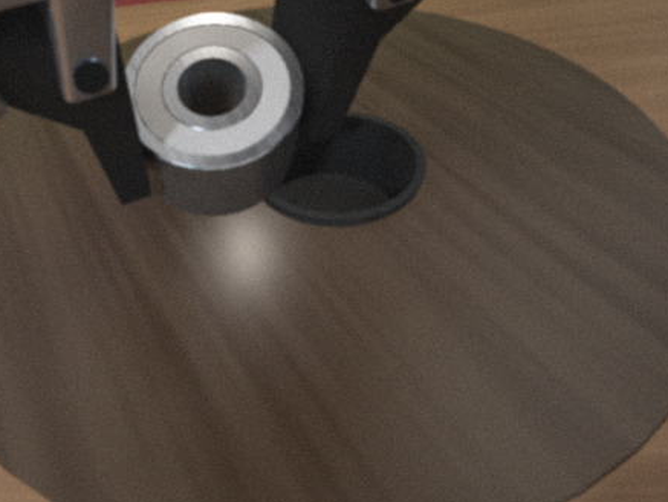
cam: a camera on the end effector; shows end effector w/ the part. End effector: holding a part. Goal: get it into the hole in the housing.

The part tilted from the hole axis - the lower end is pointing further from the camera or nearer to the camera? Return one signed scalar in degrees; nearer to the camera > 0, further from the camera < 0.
-19
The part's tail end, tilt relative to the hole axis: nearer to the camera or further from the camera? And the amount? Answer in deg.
nearer, 19 deg
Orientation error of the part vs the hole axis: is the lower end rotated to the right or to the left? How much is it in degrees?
left, 5 deg
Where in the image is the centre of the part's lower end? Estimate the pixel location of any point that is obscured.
(214, 146)
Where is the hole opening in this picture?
(335, 160)
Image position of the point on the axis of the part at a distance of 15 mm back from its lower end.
(212, 91)
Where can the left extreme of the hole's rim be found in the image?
(258, 163)
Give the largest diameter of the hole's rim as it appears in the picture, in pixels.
158 px
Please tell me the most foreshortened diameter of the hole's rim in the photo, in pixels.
97 px
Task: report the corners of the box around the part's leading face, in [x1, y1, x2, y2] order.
[138, 81, 292, 215]
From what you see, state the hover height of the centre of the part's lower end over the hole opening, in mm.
5.7 mm
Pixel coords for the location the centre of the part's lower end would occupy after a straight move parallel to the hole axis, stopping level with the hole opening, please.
(217, 168)
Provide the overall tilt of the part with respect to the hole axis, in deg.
20 deg
